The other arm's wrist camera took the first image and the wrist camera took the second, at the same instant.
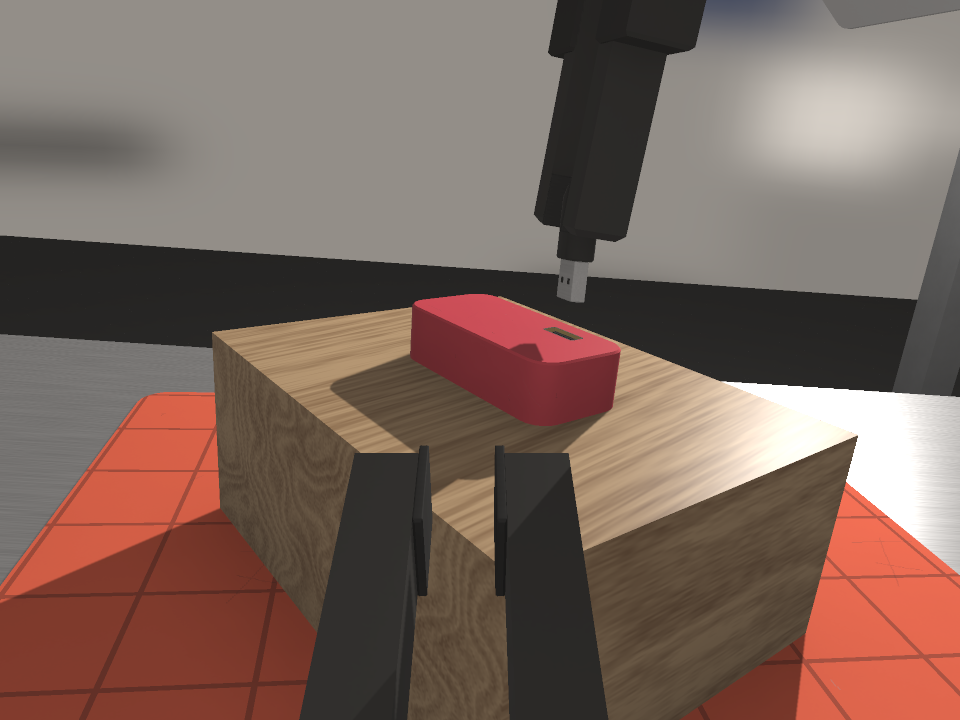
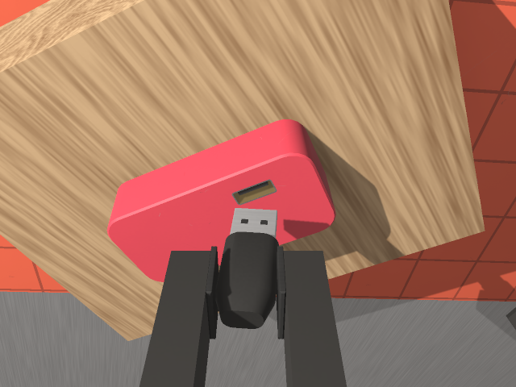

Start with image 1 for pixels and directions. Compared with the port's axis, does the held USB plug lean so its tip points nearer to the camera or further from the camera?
Nearer

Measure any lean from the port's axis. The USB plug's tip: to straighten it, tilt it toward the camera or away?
Away, by 8°.

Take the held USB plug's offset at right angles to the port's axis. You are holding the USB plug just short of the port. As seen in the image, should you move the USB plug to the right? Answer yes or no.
No

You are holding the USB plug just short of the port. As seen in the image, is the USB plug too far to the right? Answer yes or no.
Yes

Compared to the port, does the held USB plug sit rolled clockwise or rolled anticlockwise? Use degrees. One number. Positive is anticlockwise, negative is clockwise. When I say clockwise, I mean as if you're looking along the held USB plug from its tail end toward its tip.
-24
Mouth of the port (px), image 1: (562, 333)
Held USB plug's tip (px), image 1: (570, 299)
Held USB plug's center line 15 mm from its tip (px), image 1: (575, 249)
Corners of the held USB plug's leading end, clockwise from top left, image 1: (556, 296), (569, 297), (584, 302), (570, 301)
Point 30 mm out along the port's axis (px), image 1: (574, 236)
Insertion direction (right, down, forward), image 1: [-0.07, 0.94, 0.33]
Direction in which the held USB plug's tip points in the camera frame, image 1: [-0.09, 0.98, 0.19]
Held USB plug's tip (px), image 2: (256, 214)
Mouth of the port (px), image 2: (254, 192)
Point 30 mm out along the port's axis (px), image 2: (259, 269)
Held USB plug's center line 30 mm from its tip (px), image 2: (245, 298)
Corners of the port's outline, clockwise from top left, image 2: (232, 193), (269, 180), (276, 191), (239, 204)
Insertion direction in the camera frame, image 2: [-0.05, -0.65, 0.76]
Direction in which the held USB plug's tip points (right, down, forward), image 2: [0.08, -0.61, 0.79]
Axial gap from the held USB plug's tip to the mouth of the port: 10.8 mm
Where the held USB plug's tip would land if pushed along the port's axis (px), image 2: (254, 190)
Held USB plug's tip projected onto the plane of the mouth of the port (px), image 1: (566, 333)

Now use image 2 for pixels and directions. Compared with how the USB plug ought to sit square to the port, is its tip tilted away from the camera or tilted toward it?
Away from the camera

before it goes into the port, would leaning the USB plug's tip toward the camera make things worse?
no
